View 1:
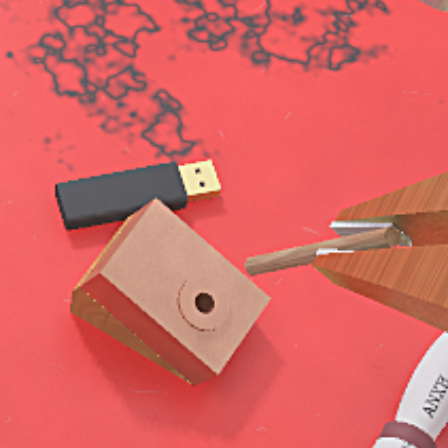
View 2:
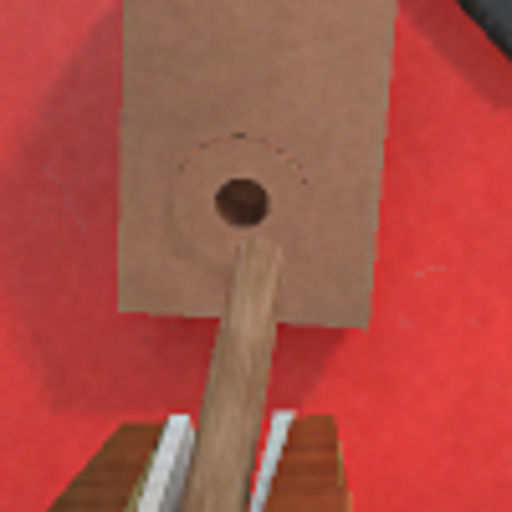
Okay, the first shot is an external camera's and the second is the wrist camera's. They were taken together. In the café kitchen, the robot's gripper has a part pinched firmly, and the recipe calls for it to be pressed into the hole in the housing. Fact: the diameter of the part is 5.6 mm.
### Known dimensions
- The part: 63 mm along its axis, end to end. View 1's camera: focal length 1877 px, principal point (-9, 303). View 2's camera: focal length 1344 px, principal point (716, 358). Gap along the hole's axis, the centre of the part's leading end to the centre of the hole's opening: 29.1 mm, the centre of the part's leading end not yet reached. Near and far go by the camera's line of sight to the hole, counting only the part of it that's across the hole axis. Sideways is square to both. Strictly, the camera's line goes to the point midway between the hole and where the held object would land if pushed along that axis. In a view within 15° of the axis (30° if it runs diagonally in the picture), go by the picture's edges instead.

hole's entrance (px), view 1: (204, 303)
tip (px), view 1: (252, 266)
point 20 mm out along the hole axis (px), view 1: (234, 286)
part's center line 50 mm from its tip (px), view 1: (361, 243)
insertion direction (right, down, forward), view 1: [-0.34, 0.25, 0.90]
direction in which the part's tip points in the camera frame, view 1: [-0.48, 0.11, 0.87]
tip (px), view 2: (260, 259)
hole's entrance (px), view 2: (242, 203)
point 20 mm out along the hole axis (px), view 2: (230, 243)
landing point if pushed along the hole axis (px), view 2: (273, 198)
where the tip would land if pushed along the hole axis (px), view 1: (208, 291)
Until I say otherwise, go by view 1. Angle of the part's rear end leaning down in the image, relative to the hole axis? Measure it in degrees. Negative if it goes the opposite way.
11
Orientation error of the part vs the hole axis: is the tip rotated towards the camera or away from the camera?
towards
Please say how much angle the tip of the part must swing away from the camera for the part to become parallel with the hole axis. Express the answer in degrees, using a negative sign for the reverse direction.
3
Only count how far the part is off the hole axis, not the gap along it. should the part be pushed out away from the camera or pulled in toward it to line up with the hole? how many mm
pulled in toward the camera, 3 mm
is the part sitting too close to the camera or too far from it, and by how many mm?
too far from the camera, 3 mm
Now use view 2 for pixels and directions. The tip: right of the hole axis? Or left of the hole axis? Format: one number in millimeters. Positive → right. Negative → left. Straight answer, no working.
4
